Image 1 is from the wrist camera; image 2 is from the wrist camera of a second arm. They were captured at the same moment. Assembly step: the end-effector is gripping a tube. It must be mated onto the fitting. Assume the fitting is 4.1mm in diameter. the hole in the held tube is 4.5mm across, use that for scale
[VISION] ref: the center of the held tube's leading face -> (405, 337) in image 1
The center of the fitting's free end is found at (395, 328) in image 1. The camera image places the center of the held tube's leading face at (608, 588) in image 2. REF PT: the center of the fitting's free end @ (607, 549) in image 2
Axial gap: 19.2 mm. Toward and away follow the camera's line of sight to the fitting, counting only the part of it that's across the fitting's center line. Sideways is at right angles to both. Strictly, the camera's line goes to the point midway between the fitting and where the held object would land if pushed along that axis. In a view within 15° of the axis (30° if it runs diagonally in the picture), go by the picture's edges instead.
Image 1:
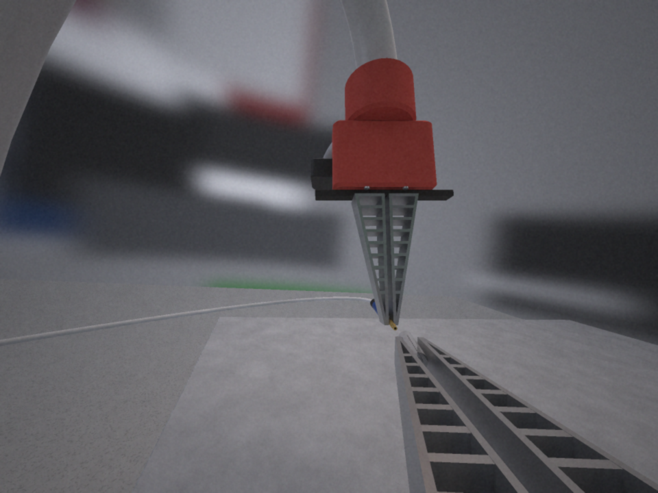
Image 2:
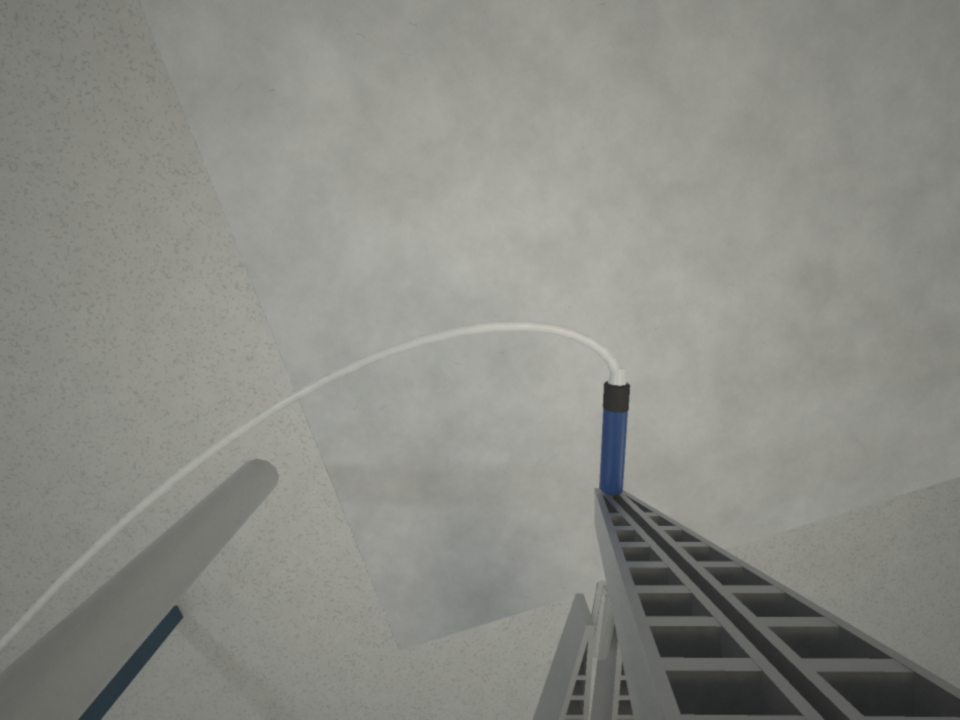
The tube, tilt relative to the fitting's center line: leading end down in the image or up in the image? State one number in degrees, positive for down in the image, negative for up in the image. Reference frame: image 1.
0

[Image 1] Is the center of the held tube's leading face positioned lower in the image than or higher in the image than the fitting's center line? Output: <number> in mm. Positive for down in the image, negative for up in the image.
-0.7

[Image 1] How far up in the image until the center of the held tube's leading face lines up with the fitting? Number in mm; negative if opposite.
-0.7

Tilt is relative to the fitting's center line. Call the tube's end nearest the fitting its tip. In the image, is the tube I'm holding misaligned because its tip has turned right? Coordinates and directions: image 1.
Yes

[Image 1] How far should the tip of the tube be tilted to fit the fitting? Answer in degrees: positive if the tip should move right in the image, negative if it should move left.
-6°

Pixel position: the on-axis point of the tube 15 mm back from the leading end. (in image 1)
(411, 347)

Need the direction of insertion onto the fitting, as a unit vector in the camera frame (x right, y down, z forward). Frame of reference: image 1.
[-0.01, -0.01, 1.00]

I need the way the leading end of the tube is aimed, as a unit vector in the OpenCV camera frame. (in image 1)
[0.10, -0.01, 1.00]

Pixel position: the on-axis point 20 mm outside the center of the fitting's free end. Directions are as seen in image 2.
(605, 589)

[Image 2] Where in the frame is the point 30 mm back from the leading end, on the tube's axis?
(597, 645)

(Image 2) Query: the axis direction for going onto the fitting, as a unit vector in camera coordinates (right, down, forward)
[-0.02, -0.98, -0.18]

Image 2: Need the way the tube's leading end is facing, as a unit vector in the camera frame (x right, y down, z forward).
[0.09, -0.98, -0.18]

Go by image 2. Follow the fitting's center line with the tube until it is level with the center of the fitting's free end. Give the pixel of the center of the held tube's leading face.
(610, 550)

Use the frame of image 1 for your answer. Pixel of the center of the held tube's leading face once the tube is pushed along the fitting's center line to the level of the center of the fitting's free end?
(396, 327)
